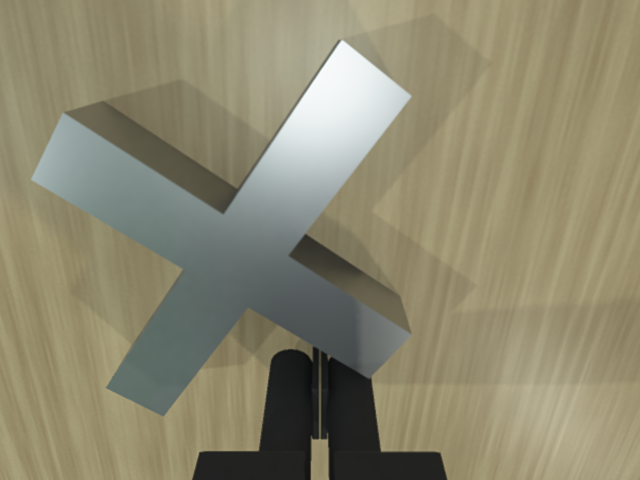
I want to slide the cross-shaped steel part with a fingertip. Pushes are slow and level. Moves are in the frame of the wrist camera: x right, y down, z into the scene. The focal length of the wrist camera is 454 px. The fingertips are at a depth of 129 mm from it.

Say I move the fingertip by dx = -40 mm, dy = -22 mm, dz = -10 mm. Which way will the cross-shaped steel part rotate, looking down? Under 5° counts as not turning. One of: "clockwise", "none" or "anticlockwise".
clockwise

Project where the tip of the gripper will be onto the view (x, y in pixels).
(169, 297)

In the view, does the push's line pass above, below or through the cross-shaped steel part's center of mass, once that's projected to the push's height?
Below it

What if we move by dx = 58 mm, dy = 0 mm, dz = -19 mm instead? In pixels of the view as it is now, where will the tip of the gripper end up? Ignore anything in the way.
(557, 392)
